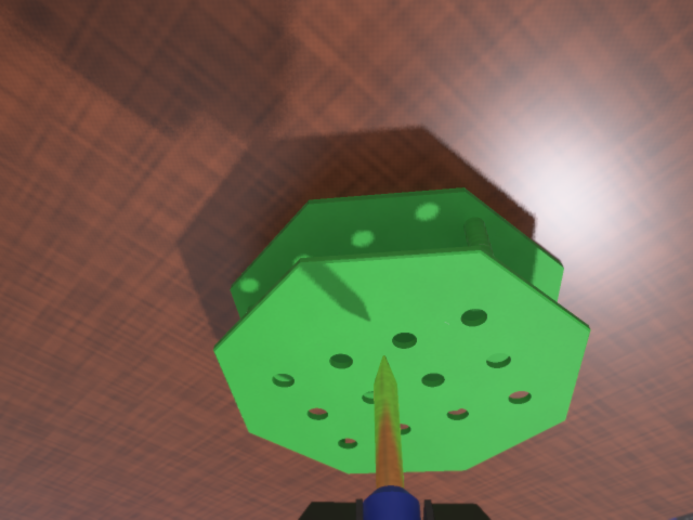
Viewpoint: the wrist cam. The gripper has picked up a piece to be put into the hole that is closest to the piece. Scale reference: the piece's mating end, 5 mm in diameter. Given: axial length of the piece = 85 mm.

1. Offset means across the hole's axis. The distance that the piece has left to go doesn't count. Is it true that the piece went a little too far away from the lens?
No
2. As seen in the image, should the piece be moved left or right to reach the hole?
Right
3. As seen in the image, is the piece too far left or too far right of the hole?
Too far left
